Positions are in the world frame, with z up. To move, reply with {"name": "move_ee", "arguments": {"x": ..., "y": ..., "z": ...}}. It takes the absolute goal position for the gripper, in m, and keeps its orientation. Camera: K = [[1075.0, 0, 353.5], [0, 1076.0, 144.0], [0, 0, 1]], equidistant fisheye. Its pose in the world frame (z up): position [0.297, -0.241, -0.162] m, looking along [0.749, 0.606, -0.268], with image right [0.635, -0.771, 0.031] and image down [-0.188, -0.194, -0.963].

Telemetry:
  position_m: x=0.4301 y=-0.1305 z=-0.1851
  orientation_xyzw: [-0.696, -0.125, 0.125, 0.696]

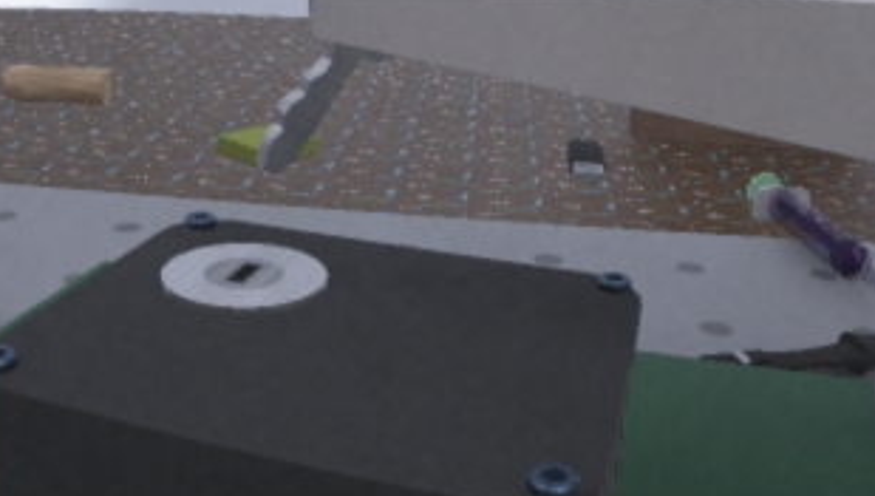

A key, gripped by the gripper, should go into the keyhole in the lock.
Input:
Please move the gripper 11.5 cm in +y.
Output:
{"name": "move_ee", "arguments": {"x": 0.4301, "y": -0.0155, "z": -0.1851}}
